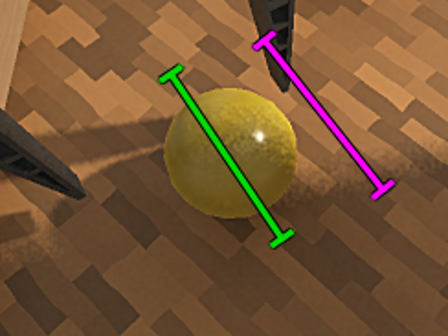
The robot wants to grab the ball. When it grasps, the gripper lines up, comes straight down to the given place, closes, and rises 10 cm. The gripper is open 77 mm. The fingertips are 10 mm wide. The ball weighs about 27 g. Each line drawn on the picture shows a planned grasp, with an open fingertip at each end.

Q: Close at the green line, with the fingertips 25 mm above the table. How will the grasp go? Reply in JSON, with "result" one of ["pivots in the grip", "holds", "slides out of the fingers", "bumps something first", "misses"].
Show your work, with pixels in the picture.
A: Open fingertips: (170, 73) and (281, 238)
Way in: clear.
The fingers overlap it by 19 mm from their tips.
Width at the pads: 43 mm
Once gripped, the pads press on it about 10° from head-on.
Weight: about 27 g
Center of mass: (232, 154), 2 mm horizontally from the middle of where it's gripped
The pads can hold that.
Answer: {"result": "holds"}
